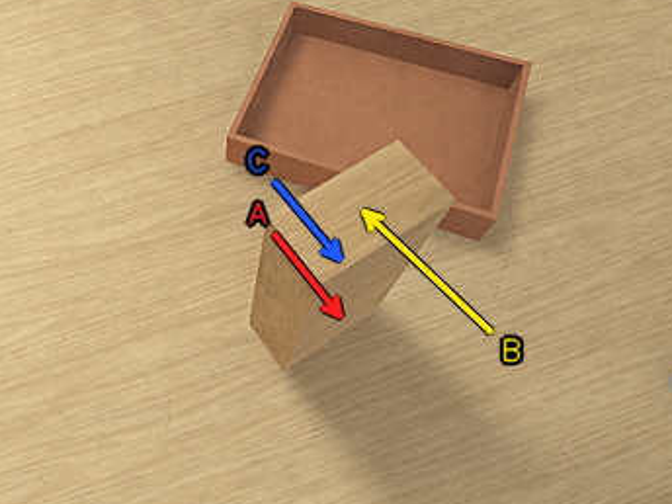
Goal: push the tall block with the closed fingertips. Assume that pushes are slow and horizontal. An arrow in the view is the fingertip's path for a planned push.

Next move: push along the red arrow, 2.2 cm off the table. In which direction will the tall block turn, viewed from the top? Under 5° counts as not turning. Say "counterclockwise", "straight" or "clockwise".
clockwise
